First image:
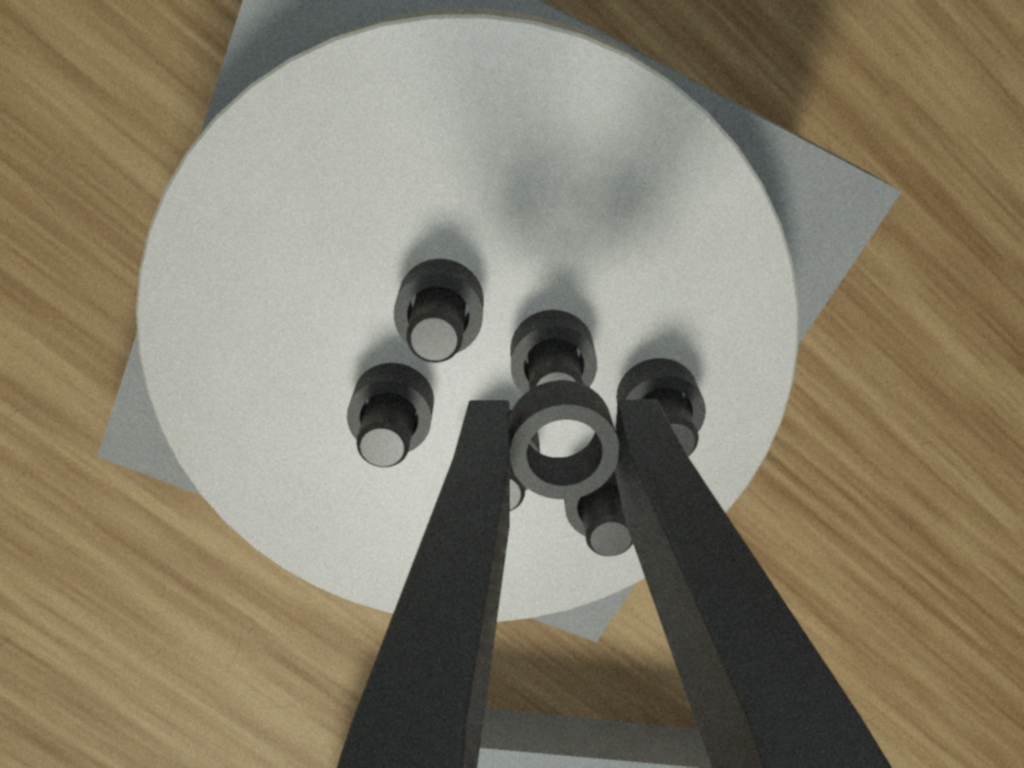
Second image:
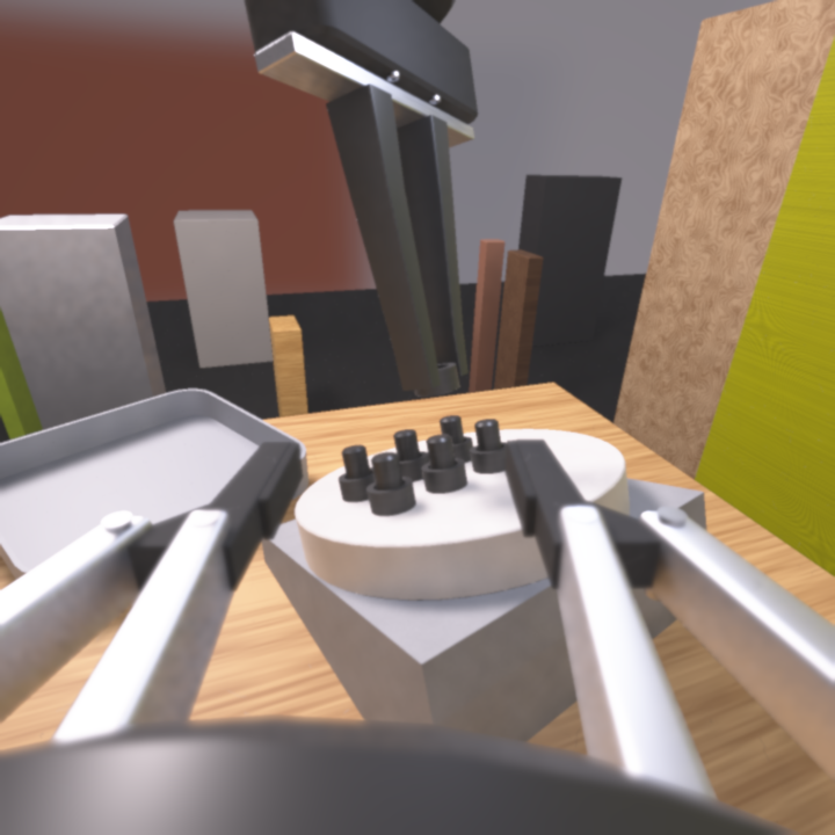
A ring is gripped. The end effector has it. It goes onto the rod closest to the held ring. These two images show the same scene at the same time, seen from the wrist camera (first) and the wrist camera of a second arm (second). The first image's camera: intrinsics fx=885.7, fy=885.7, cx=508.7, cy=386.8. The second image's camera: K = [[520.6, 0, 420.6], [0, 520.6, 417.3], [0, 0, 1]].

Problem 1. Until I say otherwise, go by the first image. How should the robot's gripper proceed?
Shift the ring 0.0034 m away from the camera. Then slide it straight on.
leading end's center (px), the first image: (559, 426)
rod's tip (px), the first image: (557, 392)
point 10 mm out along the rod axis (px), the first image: (559, 413)
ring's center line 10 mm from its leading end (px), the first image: (564, 451)
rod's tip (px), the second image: (438, 436)
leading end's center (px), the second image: (437, 391)
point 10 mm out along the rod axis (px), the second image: (434, 416)
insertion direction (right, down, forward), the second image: [0.17, 0.97, 0.19]
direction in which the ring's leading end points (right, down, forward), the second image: [0.18, 0.96, 0.21]
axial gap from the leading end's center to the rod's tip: 0.0218 m
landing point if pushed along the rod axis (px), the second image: (445, 436)
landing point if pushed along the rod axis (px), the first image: (554, 379)
